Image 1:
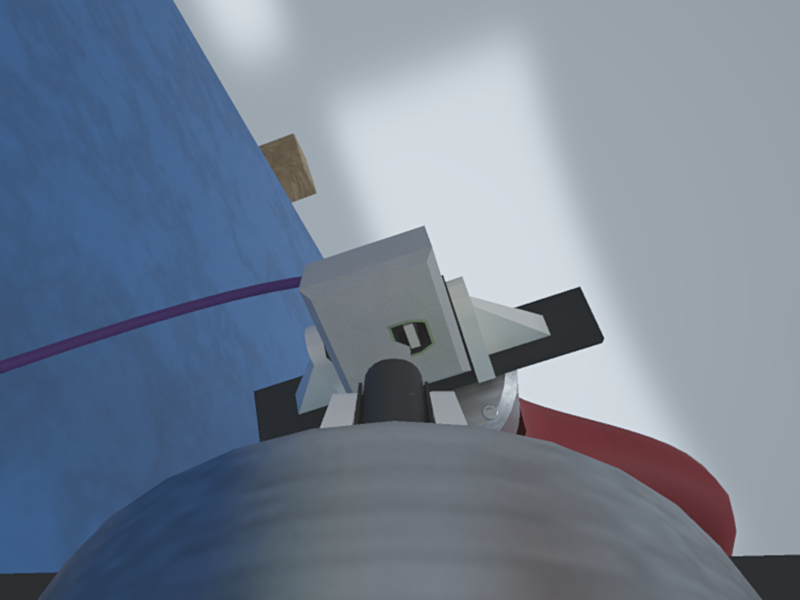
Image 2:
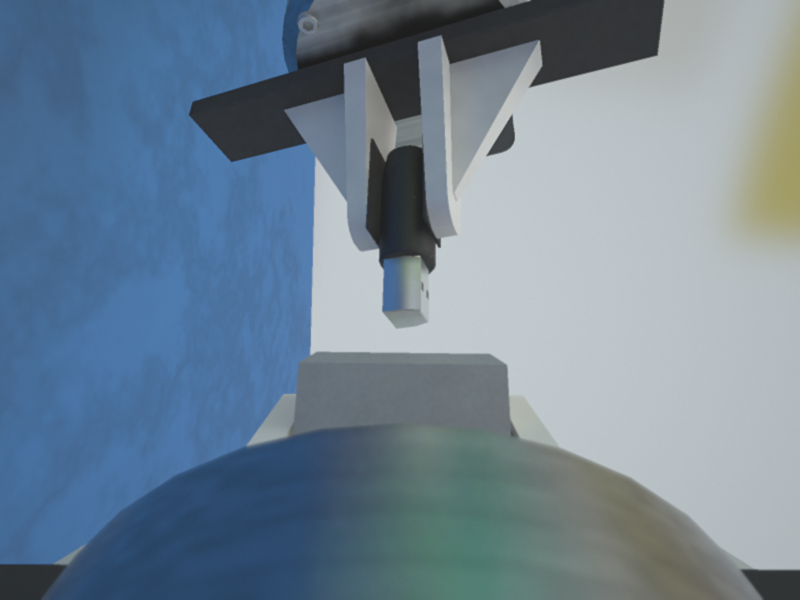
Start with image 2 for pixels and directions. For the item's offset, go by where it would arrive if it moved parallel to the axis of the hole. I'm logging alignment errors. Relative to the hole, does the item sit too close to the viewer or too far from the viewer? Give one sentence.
It sits too far from the viewer.
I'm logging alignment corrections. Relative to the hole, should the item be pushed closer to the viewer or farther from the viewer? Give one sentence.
It should be pushed closer to the viewer.
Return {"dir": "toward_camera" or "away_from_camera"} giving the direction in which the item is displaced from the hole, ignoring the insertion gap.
{"dir": "away_from_camera"}
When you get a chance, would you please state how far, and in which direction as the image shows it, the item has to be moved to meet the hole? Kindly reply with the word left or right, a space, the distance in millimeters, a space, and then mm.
right 5 mm
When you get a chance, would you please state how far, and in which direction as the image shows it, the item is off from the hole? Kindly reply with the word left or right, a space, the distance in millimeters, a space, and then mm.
left 5 mm
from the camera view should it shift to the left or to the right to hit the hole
to the right
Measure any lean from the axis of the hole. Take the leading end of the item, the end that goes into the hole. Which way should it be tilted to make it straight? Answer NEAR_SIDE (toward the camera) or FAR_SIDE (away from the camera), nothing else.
FAR_SIDE
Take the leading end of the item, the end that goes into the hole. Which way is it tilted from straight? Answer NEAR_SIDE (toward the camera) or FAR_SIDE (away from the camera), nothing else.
NEAR_SIDE
